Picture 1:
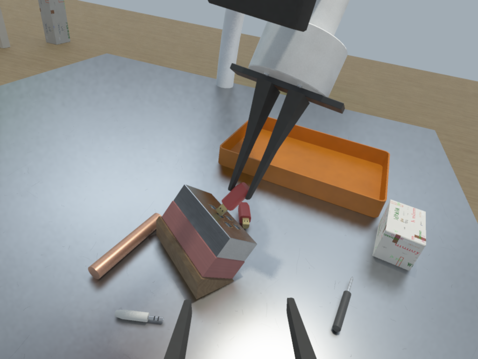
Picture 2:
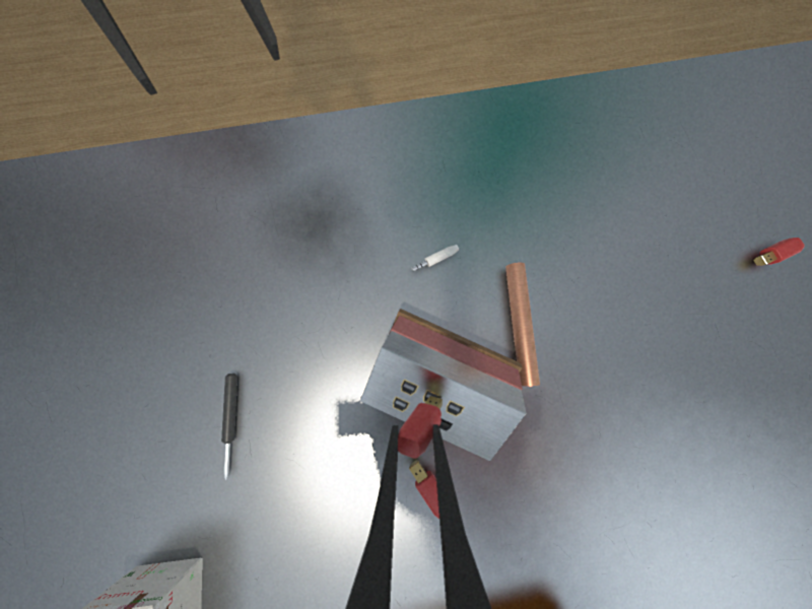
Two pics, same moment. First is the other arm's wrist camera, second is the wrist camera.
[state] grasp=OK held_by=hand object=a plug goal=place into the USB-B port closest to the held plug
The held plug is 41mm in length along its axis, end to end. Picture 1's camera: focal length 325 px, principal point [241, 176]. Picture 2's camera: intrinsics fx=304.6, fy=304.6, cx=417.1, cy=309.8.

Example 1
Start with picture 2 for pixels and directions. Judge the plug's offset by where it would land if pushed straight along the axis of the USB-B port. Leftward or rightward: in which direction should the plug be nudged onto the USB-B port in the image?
Leftward
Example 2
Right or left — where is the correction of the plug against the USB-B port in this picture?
Left
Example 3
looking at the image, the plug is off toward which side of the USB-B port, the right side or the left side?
the right side
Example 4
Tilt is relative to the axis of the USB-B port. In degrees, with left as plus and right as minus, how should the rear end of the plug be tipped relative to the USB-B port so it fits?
-12.8°
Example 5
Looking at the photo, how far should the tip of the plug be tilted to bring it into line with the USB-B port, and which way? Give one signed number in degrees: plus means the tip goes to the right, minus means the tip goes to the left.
-12.8°
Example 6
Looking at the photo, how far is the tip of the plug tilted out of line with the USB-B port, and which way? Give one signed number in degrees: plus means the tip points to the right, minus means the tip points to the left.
12.8°
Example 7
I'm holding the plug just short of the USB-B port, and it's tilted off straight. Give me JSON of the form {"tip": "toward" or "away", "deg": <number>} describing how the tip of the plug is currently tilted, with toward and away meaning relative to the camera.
{"tip": "away", "deg": 3.8}
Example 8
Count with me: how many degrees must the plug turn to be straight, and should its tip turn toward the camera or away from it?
3.8 degrees, toward the camera.
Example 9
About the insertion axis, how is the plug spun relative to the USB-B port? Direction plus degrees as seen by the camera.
CCW 22.2°
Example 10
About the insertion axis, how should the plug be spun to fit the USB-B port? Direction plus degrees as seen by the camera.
CW 22.2°
